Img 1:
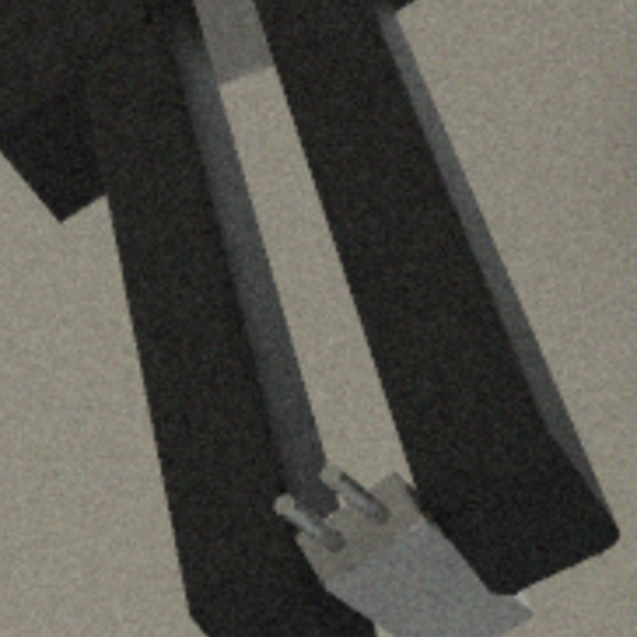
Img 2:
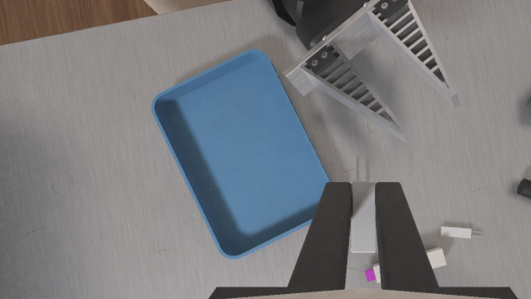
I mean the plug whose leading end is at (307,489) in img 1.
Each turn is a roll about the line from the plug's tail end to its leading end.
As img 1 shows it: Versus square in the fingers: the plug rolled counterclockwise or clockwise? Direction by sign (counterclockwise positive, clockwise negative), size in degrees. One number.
7
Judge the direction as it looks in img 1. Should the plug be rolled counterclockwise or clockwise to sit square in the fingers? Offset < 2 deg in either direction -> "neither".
clockwise
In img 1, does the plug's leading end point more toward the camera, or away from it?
toward
